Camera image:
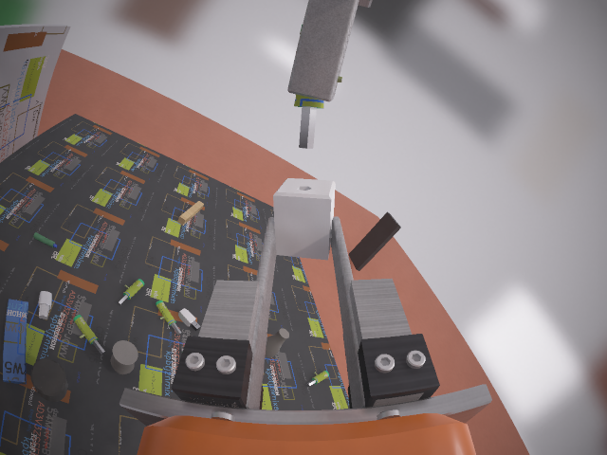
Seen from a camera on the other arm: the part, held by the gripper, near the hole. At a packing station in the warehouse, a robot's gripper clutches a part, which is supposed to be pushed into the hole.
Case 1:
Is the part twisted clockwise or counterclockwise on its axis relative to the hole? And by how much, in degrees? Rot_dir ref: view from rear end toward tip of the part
Unclear from this view: probably between 10° clockwise and 22° counterclockwise. A closer look or another angle would help.
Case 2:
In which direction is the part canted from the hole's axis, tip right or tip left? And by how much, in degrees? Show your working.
Tip at [305, 147]
20 mm back along its center line: [309, 102]
If it were straight, that would be at [305, 101]
The difference has a component of 3.4 px right
At about 2.4 px/mm, that's 3.4 / 2.4 = 1.4 mm
Its rear end leans asin(1.4 / 20) = 4° that way, so its tip points left
Answer: Left, 4°
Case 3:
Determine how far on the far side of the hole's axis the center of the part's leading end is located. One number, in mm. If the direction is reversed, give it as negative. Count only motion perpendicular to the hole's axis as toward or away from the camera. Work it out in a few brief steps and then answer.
Tip at [305, 147], hole at [304, 188]
Gap along the axis ≈ 19.2 mm
Pushed straight in, it lands at [305, 189]
Its miss has a component of 1.5 px toward the camera
Scale that way ≈ 0.71 px/mm
Offset = 1.5 / 0.71 = 2.1 mm
Answer: -2.1
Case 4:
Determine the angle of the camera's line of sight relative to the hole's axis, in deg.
71°
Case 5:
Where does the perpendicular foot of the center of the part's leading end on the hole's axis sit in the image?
[304, 147]
